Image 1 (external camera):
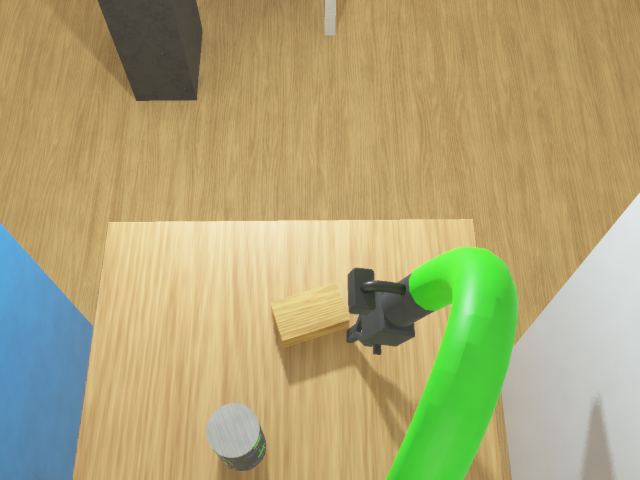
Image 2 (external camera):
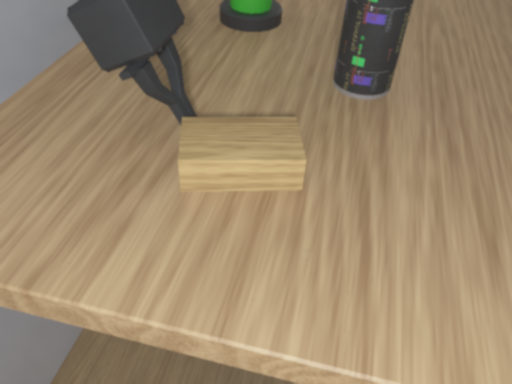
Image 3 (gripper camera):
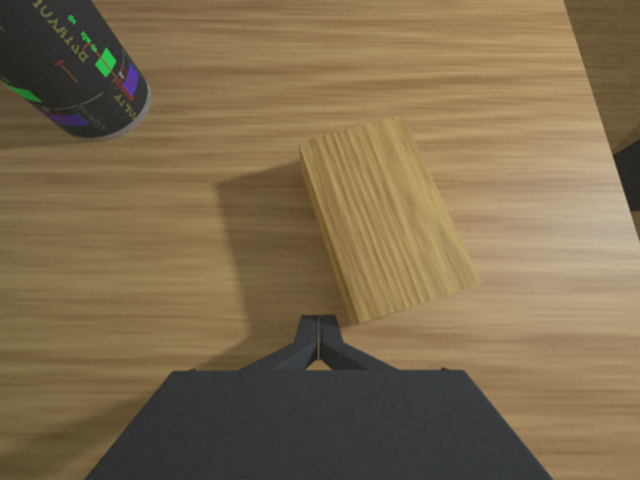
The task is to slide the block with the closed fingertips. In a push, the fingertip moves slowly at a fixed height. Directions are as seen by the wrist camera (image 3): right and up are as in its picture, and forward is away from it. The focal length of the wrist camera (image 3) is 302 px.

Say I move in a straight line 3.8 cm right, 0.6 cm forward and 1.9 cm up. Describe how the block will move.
It slides, and turns counterclockwise by about 25° (seen from above).

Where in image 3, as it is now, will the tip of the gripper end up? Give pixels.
[386, 285]

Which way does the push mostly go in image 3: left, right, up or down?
right

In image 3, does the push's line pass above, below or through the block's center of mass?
Below it
